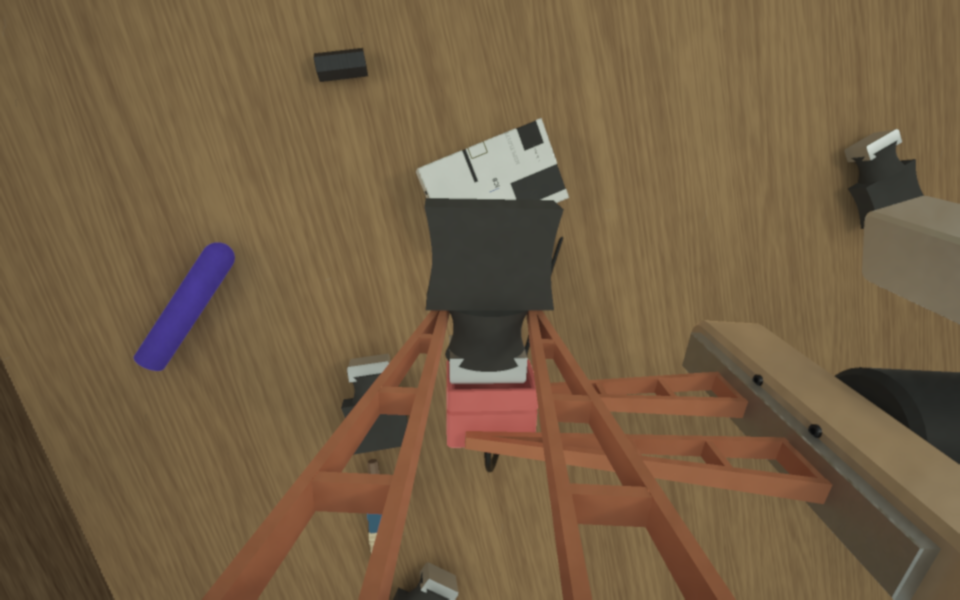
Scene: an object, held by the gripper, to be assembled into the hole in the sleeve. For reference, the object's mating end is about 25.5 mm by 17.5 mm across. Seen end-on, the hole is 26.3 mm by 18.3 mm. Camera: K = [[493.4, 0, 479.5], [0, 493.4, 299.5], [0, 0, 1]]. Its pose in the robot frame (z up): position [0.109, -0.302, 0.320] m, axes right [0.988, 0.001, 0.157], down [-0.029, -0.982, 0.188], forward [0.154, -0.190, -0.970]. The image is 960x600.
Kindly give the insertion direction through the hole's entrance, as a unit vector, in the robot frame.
[0.00, -0.98, -0.20]
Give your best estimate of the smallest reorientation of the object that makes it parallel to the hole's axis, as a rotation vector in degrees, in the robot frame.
[0, 0, 0]
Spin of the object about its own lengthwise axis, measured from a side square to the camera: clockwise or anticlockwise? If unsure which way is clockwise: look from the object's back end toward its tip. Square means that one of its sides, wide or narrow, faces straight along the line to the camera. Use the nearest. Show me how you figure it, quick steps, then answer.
Across its tip, its midline runs from (451, 371) to (519, 370)
Square to the camera, that would run from (451, 369) to (520, 372)
So it's rolled about 6° anticlockwise
Final answer: anticlockwise
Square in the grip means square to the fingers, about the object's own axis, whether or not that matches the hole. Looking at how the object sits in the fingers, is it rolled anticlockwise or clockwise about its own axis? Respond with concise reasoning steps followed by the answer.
Across its tip, its midline runs from (451, 371) to (519, 370)
Square in the fingers, that would run from (451, 369) to (520, 372)
So it's rolled about 6° anticlockwise
Final answer: anticlockwise
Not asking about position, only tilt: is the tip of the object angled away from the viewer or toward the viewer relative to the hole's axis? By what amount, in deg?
0°
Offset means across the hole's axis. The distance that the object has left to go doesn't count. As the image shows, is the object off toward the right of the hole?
No
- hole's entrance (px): (490, 373)
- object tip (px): (485, 370)
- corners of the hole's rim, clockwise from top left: (453, 361), (523, 360), (532, 387), (454, 388)
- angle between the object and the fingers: 90°
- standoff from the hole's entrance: 1.8 mm
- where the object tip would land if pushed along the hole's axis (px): (485, 375)
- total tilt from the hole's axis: 0°
